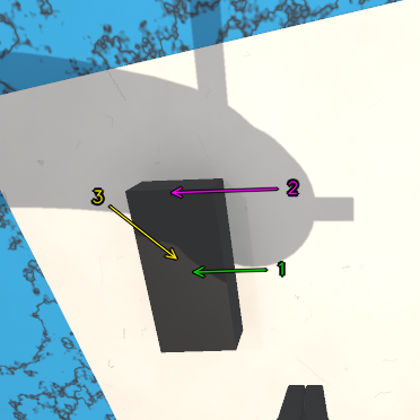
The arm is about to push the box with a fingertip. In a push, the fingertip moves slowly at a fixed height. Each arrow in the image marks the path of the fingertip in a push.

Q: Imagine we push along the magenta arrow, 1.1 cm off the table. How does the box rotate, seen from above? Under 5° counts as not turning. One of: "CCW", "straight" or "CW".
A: CCW
